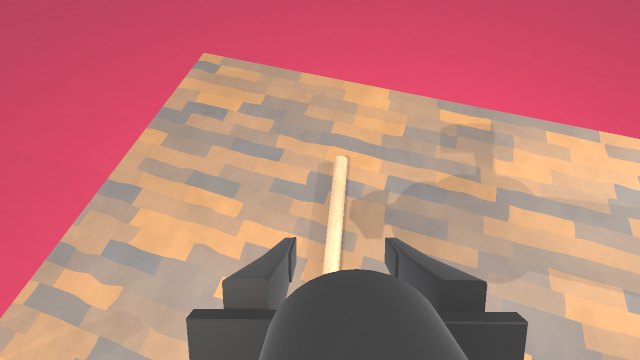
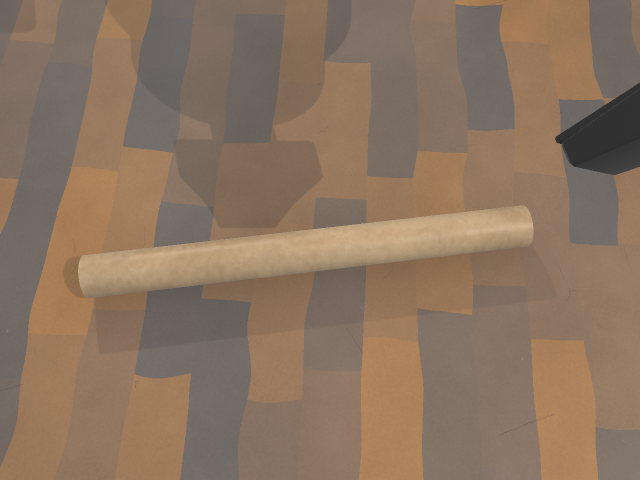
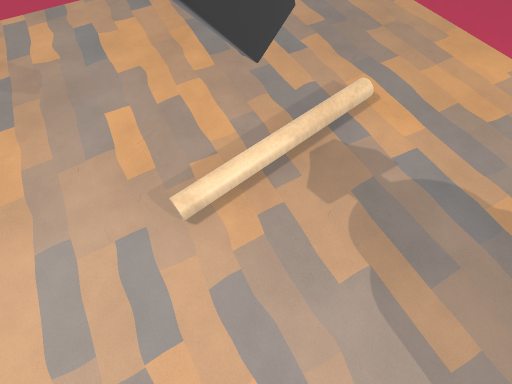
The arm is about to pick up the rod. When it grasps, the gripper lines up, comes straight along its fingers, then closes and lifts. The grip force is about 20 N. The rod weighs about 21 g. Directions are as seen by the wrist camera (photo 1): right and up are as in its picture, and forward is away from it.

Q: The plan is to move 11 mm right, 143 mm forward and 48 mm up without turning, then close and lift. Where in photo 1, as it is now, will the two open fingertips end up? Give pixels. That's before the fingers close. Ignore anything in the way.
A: (316, 177) and (363, 177)

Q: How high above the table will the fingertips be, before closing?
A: 10 mm

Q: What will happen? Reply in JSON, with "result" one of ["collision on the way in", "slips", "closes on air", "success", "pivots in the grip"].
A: {"result": "success"}
